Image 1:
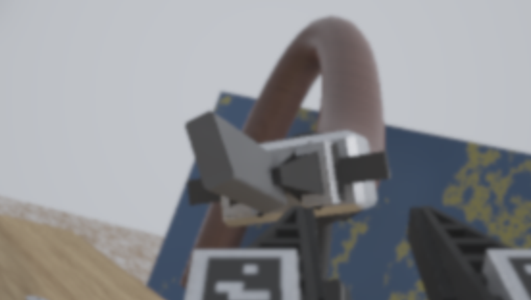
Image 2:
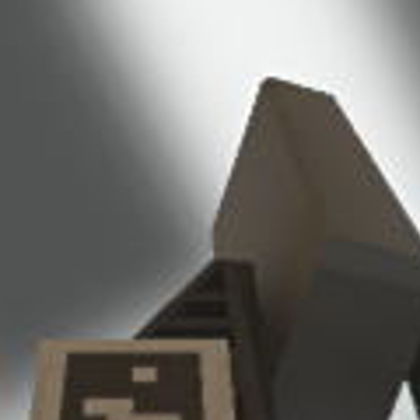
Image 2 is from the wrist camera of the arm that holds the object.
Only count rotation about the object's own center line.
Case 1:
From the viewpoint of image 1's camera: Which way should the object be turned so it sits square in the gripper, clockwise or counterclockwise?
Clockwise
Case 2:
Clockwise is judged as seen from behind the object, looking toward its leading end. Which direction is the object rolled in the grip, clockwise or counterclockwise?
Clockwise
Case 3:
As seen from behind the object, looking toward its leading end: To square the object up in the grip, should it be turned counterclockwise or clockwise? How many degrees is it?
Counterclockwise, 17 deg
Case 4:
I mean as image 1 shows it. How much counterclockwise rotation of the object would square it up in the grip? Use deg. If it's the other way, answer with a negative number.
-17
